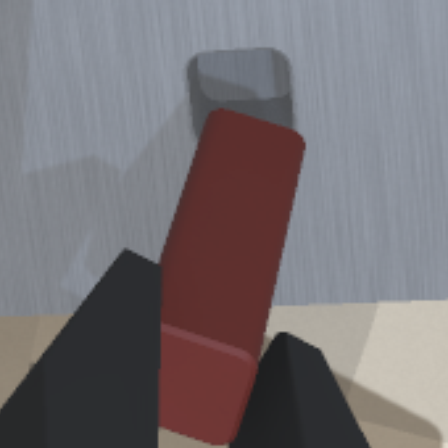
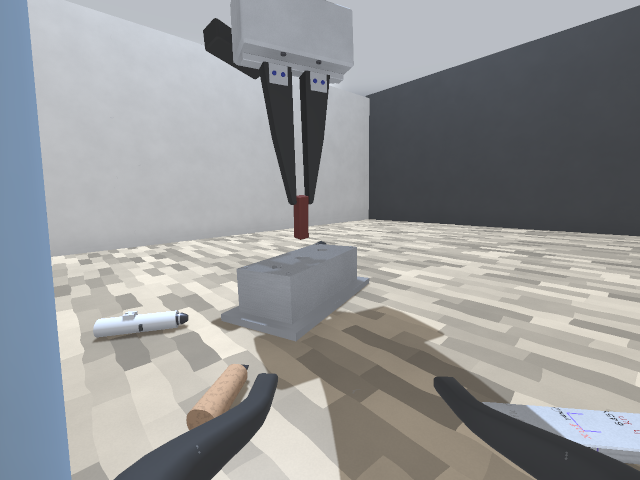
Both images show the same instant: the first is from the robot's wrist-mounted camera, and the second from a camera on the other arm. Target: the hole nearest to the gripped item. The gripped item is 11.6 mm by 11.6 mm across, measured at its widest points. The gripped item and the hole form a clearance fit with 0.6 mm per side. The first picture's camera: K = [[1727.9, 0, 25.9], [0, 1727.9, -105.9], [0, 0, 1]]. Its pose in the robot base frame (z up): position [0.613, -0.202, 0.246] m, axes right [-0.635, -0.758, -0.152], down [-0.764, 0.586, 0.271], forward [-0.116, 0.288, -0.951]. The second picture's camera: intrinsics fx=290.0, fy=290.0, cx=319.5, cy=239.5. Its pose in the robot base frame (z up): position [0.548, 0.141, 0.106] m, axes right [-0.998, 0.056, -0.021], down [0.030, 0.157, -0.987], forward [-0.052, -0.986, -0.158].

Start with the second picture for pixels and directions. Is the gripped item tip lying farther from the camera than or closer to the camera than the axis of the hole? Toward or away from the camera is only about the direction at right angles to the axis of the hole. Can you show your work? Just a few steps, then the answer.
The second picture: tip at (301, 237), hole at (301, 257)
The first picture: tip at (247, 159), hole at (240, 100)
Let g be the gap along the axis, d the offset away from the second picture's camera, and s the offset to the right in the second picture
s ≈ 0.2 mm
In the second picture it looks 19.7 mm out along the axis: 0.98 g + 0.22 d = 19.7
In the first picture it looks 1.4 mm across the axis (right is positive): 0.73 d + 0.69 s = 1.4
Solving: g = 19.7 mm, d = 1.7 mm
=> farther
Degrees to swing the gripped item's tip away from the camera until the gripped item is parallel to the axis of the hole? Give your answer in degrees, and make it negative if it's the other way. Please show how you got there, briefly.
If it were straight, the gripped item would be seen about 81° from end-on
It's seen about 73° from end-on
Its tail end leans 81 - 73 = 8° closer to the camera, so its tip points farther from the camera
=> -8
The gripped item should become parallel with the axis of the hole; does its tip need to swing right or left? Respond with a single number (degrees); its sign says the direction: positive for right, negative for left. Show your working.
Tip at (301, 237)
30 mm back along its center line: (301, 208)
If it were straight, that would be at (300, 207)
The difference has a component of 0.5 px right
At about 1.03 px/mm, that's 0.5 / 1.03 = 0.5 mm
Its tail end leans asin(0.5 / 30) = 1° that way, so its tip points left
=> 1
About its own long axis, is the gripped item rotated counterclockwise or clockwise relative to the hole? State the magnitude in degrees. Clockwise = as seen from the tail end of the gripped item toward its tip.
20 degrees clockwise
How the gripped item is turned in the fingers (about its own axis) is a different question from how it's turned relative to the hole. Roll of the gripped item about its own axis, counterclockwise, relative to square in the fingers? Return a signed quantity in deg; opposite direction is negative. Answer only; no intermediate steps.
14
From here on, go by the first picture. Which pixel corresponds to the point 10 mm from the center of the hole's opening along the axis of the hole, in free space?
(237, 132)
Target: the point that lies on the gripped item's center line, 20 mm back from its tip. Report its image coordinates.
(220, 257)
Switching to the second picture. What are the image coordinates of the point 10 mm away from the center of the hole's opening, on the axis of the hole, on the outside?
(301, 247)
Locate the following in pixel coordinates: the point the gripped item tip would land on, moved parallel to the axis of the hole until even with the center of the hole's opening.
(302, 257)
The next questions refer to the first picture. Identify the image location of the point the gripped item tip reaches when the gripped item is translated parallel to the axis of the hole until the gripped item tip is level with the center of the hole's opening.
(252, 93)
